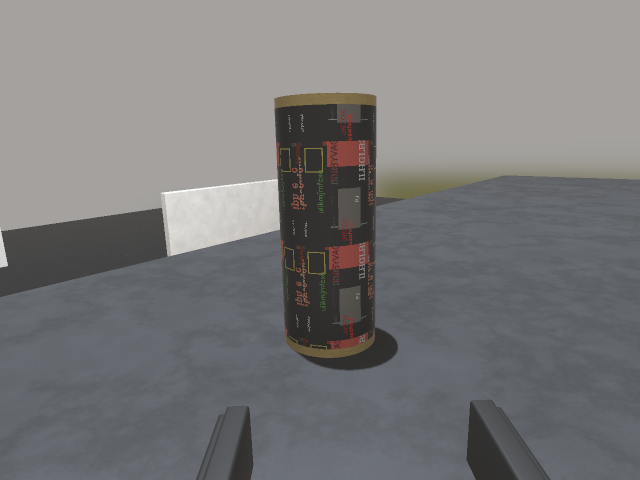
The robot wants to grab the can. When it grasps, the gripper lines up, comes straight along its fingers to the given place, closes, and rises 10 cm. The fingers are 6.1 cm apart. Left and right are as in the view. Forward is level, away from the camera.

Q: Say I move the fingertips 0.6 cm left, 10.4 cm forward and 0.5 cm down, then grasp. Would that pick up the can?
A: No.
